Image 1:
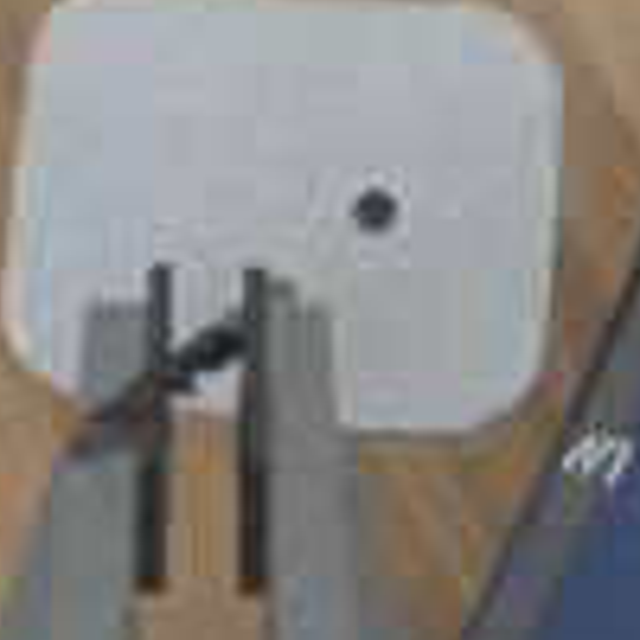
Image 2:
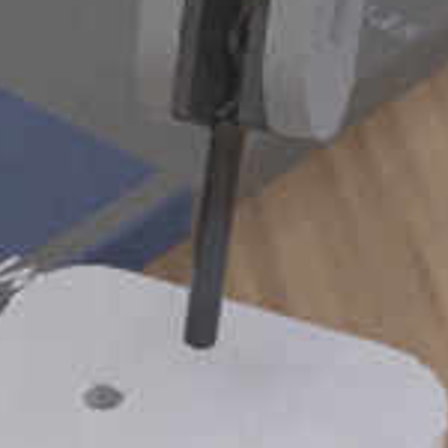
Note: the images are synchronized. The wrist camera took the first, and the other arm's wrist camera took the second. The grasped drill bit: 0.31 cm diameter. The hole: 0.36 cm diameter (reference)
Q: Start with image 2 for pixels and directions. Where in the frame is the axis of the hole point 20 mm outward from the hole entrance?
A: (107, 217)
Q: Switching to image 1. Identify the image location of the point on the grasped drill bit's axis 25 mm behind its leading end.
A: (217, 346)
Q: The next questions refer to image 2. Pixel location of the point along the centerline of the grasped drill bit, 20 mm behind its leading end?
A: (224, 164)
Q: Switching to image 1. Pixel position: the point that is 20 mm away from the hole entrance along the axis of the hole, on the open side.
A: (361, 243)
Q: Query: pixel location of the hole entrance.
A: (374, 213)
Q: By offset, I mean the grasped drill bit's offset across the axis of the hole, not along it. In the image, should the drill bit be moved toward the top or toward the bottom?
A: Top
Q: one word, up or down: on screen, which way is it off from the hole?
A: down
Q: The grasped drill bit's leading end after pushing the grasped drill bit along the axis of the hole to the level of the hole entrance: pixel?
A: (284, 286)
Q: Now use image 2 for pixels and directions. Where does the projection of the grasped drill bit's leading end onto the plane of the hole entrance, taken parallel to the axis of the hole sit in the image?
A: (197, 371)
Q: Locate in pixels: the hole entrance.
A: (102, 395)
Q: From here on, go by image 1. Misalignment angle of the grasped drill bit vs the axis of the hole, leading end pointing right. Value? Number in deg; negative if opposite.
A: 4
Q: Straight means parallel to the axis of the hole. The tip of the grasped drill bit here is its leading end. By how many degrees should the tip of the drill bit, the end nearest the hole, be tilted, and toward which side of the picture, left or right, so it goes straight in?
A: 4° to the left
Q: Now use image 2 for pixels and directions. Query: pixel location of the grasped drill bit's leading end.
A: (199, 341)
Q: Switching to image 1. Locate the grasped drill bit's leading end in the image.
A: (279, 293)
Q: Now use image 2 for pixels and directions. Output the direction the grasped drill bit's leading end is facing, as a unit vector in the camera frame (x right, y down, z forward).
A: [-0.03, 0.77, 0.64]
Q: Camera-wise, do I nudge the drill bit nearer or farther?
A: nearer
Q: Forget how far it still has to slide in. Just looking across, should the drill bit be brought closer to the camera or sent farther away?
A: closer
